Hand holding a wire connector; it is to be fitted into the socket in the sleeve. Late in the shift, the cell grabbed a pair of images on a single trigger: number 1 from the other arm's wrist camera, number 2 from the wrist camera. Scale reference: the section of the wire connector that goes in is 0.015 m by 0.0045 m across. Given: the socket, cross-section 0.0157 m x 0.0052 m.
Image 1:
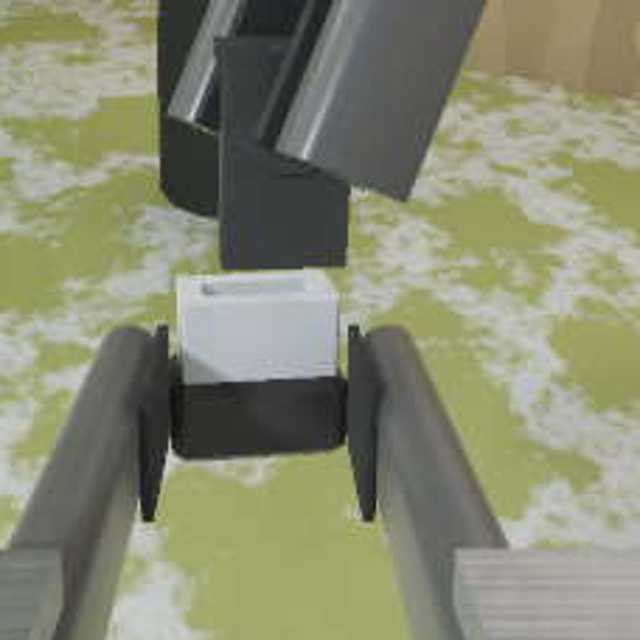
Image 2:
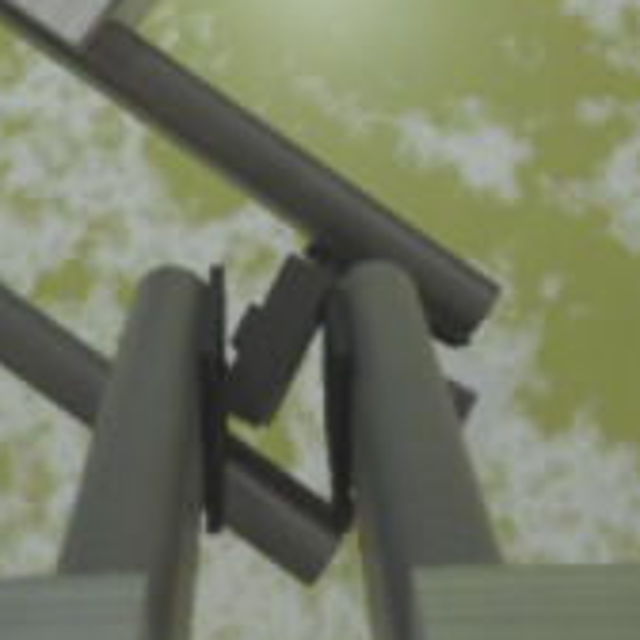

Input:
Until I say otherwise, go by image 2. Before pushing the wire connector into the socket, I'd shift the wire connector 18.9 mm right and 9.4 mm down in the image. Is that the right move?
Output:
No. Tilt the wire connector's rear end 3° right, pivoting on its tip. Then make that move, and push it straight in.

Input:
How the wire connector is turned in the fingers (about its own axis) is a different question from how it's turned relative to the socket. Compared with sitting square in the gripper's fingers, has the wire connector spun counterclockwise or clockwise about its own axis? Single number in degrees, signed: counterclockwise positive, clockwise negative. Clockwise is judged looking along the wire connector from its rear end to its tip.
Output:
-29
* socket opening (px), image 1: [256, 287]
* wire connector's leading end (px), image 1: [281, 262]
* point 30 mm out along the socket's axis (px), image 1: [258, 79]
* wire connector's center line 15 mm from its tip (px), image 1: [285, 142]
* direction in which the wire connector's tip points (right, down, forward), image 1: [-0.02, 0.94, 0.33]
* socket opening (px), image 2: [434, 442]
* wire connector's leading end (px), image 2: [282, 359]
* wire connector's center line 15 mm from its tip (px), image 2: [277, 349]
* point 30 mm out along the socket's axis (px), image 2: [475, 446]
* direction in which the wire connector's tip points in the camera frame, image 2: [0.04, 0.28, 0.96]
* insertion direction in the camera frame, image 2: [-0.02, 0.26, 0.97]
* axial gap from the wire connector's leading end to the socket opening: 11.0 mm
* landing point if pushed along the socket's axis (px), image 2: [280, 363]
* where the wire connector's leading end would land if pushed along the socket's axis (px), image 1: [280, 347]

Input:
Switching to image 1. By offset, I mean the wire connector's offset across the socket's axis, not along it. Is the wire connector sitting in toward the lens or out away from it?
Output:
in

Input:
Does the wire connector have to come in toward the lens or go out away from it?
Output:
out
